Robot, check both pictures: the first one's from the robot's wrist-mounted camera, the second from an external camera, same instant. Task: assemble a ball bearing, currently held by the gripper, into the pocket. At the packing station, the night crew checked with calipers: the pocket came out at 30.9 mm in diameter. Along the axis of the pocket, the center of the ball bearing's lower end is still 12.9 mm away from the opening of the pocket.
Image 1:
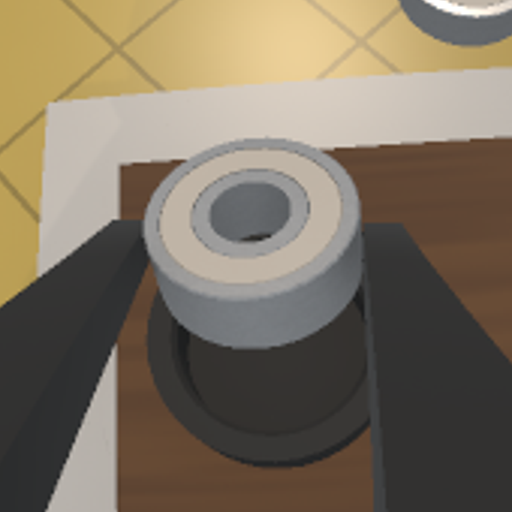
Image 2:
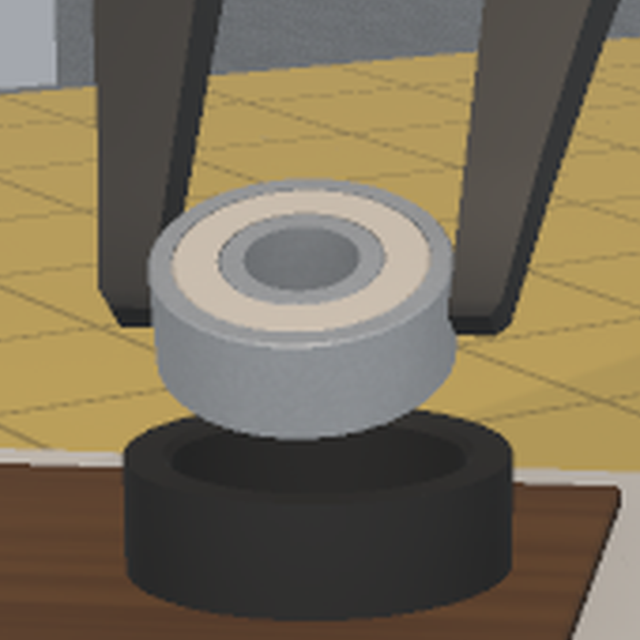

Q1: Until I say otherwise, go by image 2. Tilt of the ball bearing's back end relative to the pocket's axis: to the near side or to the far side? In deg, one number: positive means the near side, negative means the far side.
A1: 21

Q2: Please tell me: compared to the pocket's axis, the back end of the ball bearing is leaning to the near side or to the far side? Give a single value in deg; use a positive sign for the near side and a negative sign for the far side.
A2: 21

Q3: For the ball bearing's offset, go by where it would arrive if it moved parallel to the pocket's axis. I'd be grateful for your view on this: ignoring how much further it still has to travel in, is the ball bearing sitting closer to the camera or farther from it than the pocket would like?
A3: closer
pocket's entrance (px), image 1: (271, 334)
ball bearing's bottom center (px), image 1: (260, 263)
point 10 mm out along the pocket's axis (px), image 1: (266, 318)
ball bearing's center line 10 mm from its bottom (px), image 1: (251, 217)
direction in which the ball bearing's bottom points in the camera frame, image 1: [0.12, 0.67, 0.73]
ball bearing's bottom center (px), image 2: (307, 350)
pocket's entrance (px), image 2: (319, 451)
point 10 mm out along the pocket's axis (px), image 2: (318, 359)
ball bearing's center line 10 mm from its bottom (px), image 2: (302, 269)
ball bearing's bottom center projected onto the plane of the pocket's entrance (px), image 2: (309, 470)
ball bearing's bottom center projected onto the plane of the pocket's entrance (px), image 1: (268, 287)
